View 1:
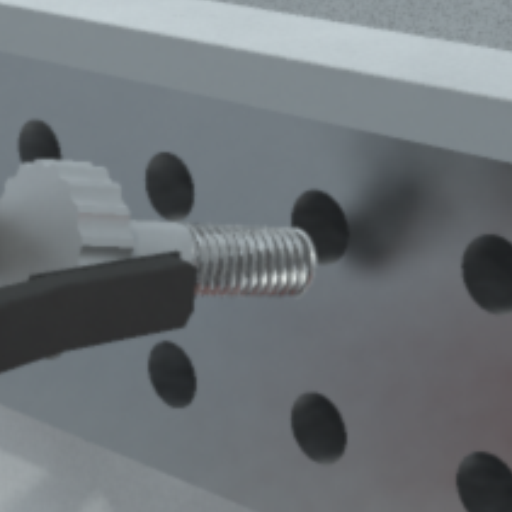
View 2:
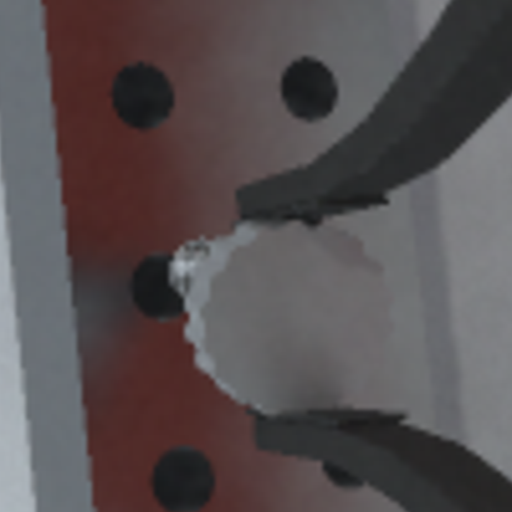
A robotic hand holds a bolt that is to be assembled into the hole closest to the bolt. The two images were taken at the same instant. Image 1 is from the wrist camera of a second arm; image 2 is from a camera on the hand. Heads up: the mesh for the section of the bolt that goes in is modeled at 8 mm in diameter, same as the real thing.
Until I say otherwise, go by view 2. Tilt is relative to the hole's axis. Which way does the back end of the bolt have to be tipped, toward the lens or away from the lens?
Away from the lens

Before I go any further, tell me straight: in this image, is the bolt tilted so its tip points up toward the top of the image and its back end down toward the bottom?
Yes

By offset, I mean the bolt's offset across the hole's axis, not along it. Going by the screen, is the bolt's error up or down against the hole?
The error is up on the screen.

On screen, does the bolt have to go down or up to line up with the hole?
Down

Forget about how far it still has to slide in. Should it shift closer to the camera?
Yes

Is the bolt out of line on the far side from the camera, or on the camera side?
On the far side from the camera, 2.7 mm.

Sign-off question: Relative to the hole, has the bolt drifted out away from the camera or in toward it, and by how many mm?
Out away from the camera, 2.7 mm
